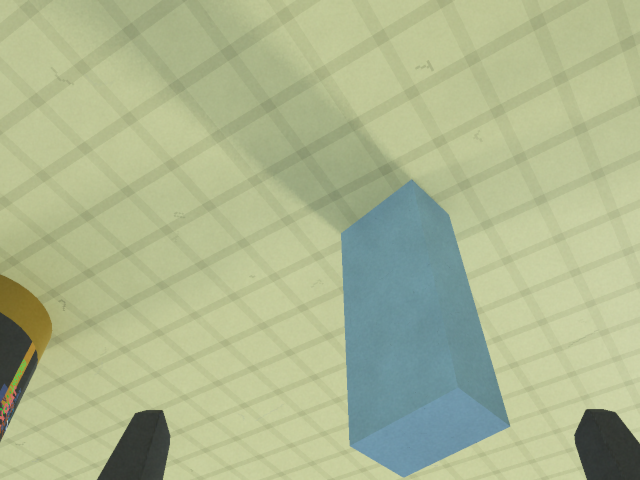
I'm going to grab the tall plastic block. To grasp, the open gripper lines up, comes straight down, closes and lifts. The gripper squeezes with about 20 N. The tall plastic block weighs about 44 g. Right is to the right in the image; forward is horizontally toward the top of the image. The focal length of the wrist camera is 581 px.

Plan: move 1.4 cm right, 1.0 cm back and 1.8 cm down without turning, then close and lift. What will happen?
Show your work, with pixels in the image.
Open fingertips: (243, 383) and (599, 382)
Their height above the table: 6.6 cm
Way in: clear.
The fingers overlap it by 1.5 cm from their tips.
Width at the pads: 3.5 cm
Once gripped, the pads press on it head-on.
Weight: about 44 g
Center of mass: (408, 309), 0.1 cm horizontally from the middle of where it's gripped
The pads can hold that.
Answer: It's held firmly, and lifts cleanly.
